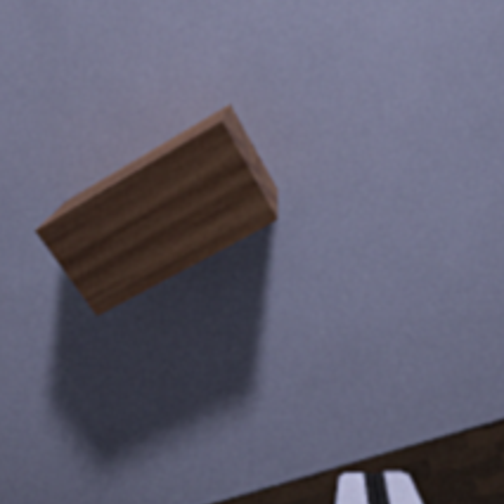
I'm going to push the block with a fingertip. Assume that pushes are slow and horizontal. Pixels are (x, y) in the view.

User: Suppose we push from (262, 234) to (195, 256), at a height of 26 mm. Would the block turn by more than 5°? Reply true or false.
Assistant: false
